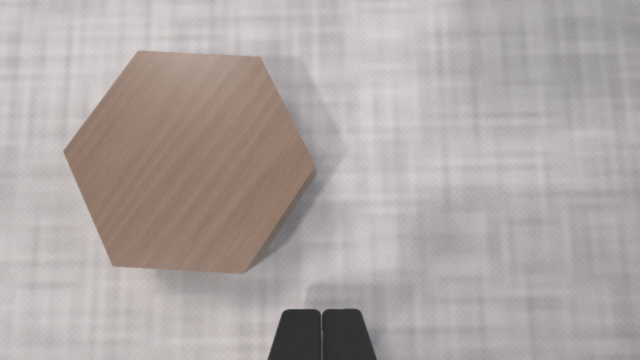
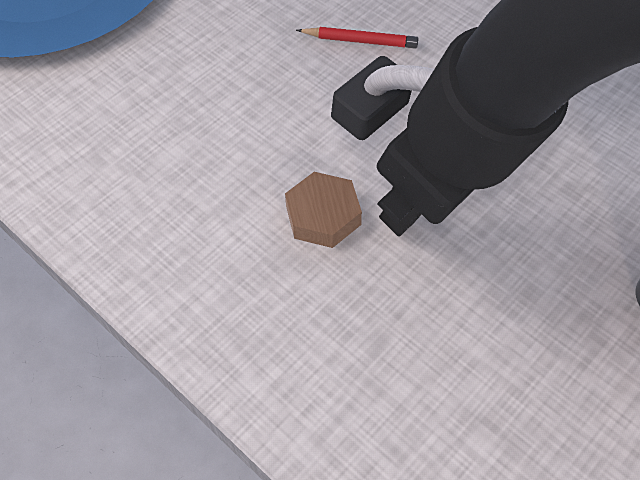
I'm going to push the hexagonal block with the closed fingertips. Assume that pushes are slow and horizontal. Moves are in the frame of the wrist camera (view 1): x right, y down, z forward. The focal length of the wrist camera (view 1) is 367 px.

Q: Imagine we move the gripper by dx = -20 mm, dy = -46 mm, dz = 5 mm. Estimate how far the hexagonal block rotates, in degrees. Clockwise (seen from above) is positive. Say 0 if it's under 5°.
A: -21

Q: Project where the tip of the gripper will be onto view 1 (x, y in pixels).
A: (242, 155)

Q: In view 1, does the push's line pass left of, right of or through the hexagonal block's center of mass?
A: Right of it
